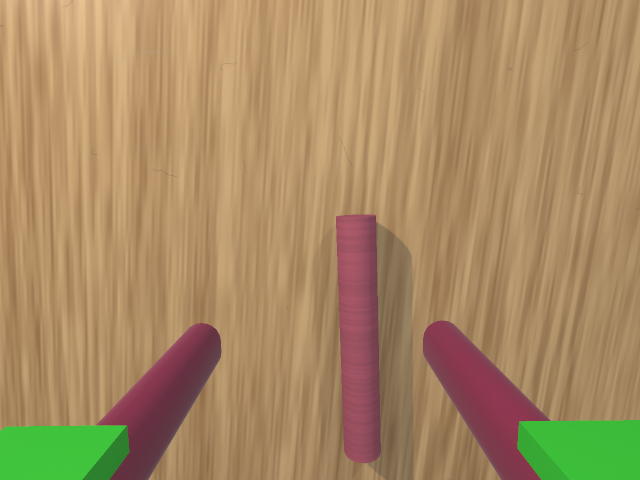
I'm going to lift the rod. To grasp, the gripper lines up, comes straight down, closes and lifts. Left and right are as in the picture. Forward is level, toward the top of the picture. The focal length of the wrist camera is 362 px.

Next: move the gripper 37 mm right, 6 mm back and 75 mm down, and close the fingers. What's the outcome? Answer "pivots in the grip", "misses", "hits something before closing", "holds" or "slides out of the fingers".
holds

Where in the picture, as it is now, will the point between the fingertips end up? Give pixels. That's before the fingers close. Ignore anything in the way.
(385, 300)

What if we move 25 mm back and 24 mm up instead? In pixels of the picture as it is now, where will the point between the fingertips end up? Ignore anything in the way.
(322, 453)

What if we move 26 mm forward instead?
(322, 275)

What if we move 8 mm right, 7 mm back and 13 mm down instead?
(342, 347)

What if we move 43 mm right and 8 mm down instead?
(432, 335)
